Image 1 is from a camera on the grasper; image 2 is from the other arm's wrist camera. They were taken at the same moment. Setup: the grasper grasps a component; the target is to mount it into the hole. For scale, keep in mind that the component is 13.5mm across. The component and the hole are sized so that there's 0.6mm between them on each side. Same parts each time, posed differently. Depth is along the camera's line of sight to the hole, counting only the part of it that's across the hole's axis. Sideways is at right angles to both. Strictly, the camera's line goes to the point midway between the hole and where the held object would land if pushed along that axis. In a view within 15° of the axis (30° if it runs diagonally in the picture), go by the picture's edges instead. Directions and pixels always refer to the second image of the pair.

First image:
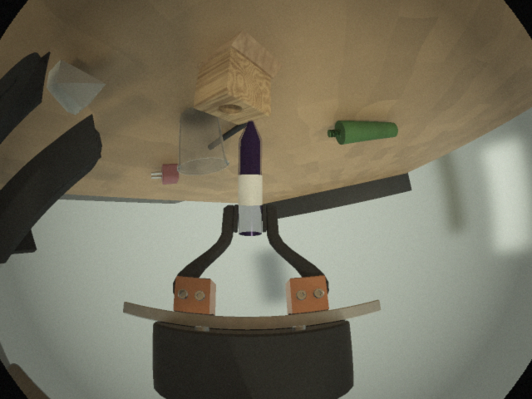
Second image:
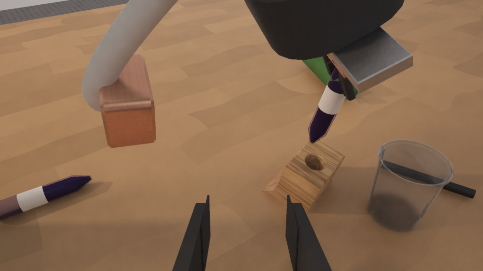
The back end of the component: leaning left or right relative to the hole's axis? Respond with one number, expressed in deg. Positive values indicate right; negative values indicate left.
0

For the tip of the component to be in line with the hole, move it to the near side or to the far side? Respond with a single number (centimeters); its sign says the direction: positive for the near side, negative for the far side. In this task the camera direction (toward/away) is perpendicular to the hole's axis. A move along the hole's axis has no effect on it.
0.96

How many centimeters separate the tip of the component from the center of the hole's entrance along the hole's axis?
0.70 cm

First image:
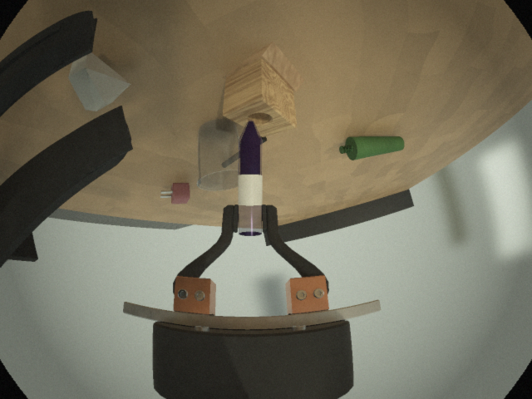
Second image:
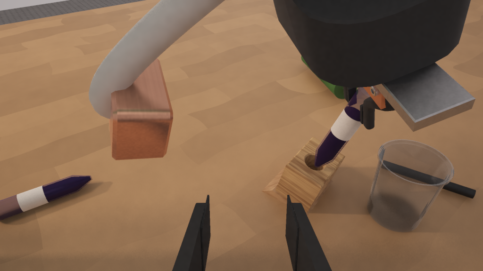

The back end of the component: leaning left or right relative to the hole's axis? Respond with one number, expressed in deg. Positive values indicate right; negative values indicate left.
6

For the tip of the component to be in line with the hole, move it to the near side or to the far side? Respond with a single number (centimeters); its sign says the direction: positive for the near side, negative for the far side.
-0.50

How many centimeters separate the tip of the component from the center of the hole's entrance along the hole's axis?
0.18 cm
